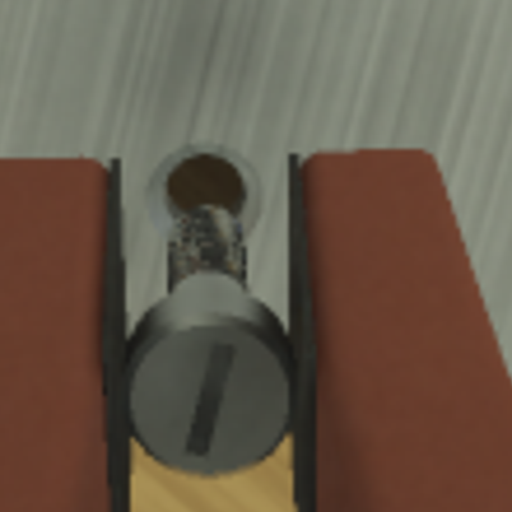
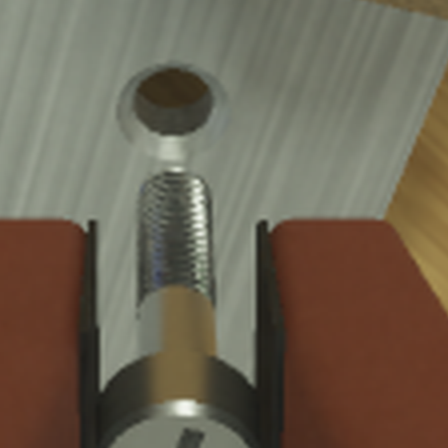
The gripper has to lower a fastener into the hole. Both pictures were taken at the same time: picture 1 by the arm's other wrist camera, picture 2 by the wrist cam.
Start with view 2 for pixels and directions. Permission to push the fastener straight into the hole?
Yes. It's lined up and straight, so guide it straight in.
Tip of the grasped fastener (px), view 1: (206, 240)
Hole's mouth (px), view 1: (205, 198)
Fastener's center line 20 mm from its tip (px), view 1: (208, 331)
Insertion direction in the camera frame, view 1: [-0.03, -0.22, 0.98]
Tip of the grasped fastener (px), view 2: (174, 196)
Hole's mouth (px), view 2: (173, 112)
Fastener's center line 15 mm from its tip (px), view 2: (176, 312)
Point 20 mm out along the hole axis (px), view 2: (175, 253)
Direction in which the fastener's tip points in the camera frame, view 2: [0.00, -0.62, 0.79]
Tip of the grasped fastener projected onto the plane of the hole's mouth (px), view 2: (173, 115)
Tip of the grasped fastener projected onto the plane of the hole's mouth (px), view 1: (205, 195)
